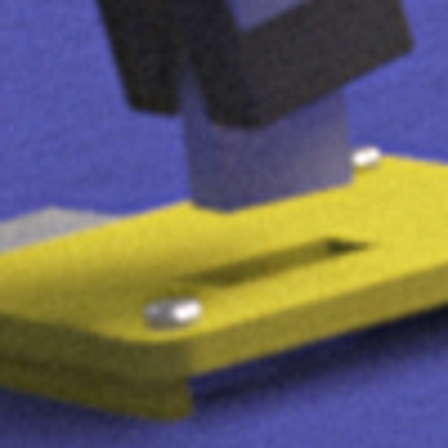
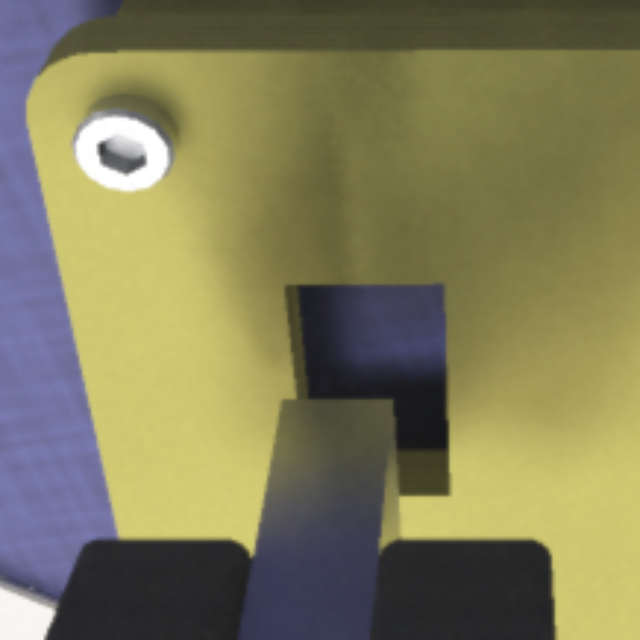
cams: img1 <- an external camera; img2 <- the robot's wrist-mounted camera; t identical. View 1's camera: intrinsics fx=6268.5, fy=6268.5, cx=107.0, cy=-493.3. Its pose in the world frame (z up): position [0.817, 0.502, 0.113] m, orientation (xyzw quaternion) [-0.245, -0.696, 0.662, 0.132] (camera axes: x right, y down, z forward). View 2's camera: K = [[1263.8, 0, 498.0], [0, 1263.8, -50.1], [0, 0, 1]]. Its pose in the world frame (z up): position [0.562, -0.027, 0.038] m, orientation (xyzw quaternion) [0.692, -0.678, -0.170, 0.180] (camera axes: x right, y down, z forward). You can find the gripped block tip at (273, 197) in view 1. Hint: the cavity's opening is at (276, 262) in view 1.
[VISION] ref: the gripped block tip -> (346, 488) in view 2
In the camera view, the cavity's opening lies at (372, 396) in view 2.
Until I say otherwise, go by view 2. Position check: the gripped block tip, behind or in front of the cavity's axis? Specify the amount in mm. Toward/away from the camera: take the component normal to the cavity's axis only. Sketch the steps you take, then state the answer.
View 2: tip at (346, 488), cavity at (372, 396)
View 1: tip at (273, 197), cavity at (276, 262)
Let g be the gap along the axis, d the offset away from view 2's camera, and s the offset to the right in view 2
s ≈ -1.0 mm
In view 2 it looks 5.1 mm out along the axis: 0.75 g + 0.67 d + 0.01 s = 5.1
In view 1 it looks 0.6 mm across the axis (right is positive): 0.9 d - 0.43 s = 0.6
Solving: g = 6.6 mm, d = 0.2 mm
Final answer: Behind, 0.2 mm

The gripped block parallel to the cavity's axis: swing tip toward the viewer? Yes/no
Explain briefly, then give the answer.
If it were straight, the gripped block would be seen about 52° from end-on
It's seen about 54° from end-on
Its rear end leans 54 - 52 = 2° away from the viewer, so its tip points toward the viewer
Final answer: No

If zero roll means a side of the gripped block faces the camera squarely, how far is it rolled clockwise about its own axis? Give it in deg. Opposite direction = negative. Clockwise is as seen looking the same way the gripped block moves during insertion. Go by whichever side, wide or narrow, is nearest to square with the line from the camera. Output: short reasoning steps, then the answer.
Across its tip, its midline runs from (293, 488) to (398, 488)
Square to the camera, that would run from (293, 483) to (398, 492)
So it's rolled about 8° anticlockwise
Final answer: -8

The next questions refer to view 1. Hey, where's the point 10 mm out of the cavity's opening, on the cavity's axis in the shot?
(262, 163)

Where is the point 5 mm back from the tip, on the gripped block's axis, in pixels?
(268, 147)

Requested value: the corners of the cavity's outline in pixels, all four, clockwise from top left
(171, 279), (326, 236), (381, 245), (224, 289)

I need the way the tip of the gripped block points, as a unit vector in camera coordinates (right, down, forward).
[0.11, 0.99, 0.08]

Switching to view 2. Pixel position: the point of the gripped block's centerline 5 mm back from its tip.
(336, 567)

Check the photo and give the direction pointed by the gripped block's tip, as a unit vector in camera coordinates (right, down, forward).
[0.00, -0.50, 0.86]

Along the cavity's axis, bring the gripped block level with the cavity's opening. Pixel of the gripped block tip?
(356, 397)

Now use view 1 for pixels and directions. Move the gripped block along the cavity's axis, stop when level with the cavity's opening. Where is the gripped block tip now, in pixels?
(283, 263)

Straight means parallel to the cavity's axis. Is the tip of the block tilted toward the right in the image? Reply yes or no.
no

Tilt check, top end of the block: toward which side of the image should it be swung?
Left
